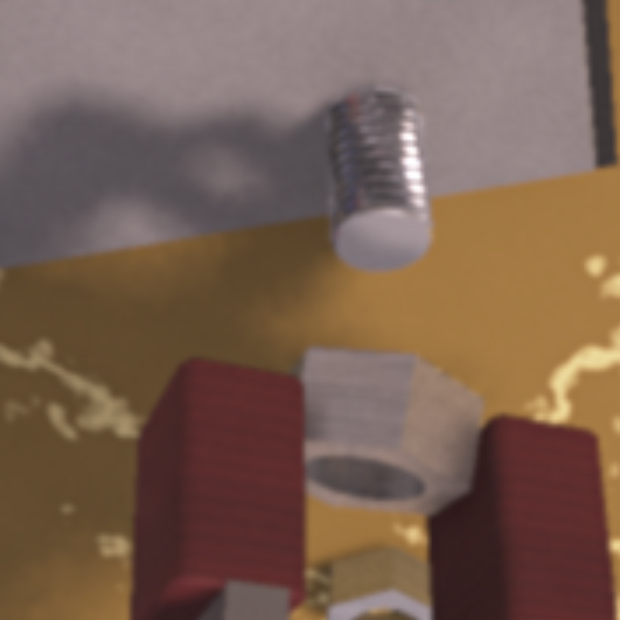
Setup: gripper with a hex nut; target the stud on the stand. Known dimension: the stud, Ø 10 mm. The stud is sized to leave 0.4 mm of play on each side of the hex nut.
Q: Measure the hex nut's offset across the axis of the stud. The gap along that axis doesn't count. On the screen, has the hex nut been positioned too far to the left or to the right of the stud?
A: It has been positioned too far to the left.
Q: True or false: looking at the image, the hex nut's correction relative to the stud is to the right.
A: True
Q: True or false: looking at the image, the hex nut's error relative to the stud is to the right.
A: False
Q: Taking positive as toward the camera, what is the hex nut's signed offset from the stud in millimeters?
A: +5.3 mm
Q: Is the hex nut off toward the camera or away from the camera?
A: toward the camera
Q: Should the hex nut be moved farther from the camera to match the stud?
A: Yes
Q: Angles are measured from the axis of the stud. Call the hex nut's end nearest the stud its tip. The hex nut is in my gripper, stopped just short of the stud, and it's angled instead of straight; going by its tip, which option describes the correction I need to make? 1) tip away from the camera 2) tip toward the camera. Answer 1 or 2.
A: 1
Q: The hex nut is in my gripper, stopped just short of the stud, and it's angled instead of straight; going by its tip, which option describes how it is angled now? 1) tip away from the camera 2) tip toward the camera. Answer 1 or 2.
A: 2
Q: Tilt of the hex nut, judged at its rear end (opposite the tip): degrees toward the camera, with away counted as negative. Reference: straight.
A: -9°
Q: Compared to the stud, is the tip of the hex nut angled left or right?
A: Right.
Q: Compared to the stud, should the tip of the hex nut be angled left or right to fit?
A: Left.
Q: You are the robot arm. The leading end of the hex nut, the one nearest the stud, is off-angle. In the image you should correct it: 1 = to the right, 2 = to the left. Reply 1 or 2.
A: 2
